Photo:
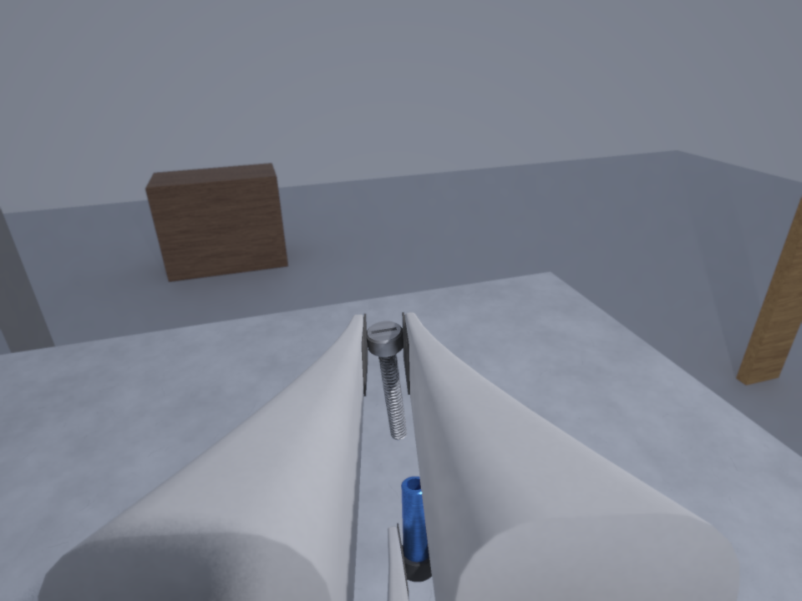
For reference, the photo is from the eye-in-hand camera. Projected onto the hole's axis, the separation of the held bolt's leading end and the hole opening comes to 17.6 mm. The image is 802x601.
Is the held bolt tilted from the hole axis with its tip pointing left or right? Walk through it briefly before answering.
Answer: Tip at (399, 434)
30 mm back along its center line: (389, 369)
If it were straight, that would be at (396, 355)
The difference has a component of 6.9 px left
At about 3.04 px/mm, that's 6.9 / 3.04 = 2.3 mm
Its tail end leans asin(2.3 / 30) = 4° that way, so its tip points right
Answer: right
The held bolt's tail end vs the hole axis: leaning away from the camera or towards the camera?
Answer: towards
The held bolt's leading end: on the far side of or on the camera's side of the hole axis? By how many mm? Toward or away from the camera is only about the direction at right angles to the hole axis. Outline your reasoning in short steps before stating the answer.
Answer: Tip at (399, 434), hole at (415, 484)
Gap along the axis ≈ 17.6 mm
Pushed straight in, it lands at (400, 477)
Its miss has a component of 7.2 px away from the camera
Scale that way ≈ 1.73 px/mm
Offset = 7.2 / 1.73 = 4.2 mm
Answer: 4.2 mm to the far side
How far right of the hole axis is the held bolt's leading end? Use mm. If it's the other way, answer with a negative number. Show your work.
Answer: Tip at (399, 434), hole at (415, 484)
Gap along the axis ≈ 17.6 mm
Pushed straight in, it lands at (400, 477)
Its miss has a component of 15.1 px left
Scale that way ≈ 2.79 px/mm
Offset = 15.1 / 2.79 = 5.4 mm
Answer: -5.4
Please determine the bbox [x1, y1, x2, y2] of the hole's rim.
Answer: [406, 478, 424, 490]
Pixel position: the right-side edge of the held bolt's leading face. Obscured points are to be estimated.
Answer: (407, 433)
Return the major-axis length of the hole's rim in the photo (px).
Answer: 19
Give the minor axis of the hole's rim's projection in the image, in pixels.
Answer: 12
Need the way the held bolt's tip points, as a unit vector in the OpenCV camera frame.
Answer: [0.11, 0.84, 0.53]
